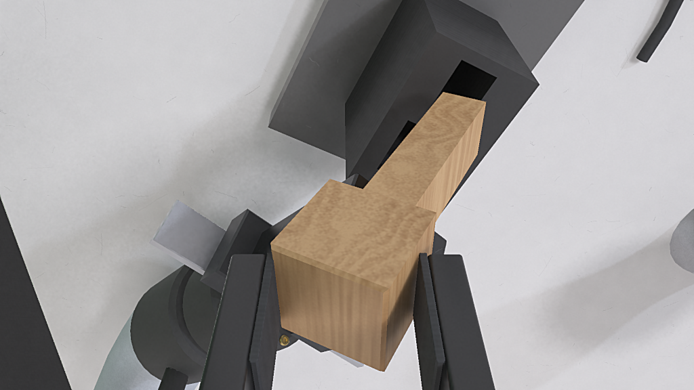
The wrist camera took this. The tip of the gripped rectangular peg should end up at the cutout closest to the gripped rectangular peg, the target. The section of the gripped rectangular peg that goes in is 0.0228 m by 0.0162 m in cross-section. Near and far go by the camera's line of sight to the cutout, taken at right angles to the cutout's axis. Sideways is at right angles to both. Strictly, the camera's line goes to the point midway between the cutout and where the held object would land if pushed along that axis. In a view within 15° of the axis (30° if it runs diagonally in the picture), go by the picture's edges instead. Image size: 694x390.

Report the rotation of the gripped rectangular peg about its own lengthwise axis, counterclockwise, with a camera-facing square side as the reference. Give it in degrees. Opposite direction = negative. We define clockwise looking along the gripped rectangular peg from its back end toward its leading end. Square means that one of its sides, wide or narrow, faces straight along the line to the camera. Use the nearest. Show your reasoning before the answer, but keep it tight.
Across its leading end, its midline runs from [444, 118] to [479, 126]
Square to the camera, that would run from [446, 112] to [476, 132]
So it's rolled about 24° counterclockwise
=> 24
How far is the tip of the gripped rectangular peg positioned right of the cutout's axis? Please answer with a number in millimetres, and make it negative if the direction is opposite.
-4.3
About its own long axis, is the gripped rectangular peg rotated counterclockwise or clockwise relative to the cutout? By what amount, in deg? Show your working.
Across its leading end, its midline runs from [444, 118] to [479, 126]
Matched to the cutout, that would run from [447, 111] to [476, 133]
So it's rolled about 27° counterclockwise
=> 27 degrees counterclockwise
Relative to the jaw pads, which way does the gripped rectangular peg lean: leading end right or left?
right
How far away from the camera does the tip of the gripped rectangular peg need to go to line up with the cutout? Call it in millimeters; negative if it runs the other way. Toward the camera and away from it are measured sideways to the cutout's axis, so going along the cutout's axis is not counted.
-3.5
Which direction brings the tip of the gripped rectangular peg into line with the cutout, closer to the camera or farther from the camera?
closer
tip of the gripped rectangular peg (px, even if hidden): [461, 122]
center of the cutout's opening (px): [462, 93]
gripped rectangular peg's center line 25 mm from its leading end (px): [438, 155]
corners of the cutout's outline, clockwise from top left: [461, 59], [497, 77], [464, 124], [429, 108]
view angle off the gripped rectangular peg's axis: 34 degrees
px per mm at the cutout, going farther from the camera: 2.2
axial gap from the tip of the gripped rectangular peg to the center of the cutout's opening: 14.6 mm
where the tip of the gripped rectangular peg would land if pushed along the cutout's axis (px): [455, 104]
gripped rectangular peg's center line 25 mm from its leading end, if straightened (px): [474, 158]
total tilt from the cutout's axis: 29 degrees
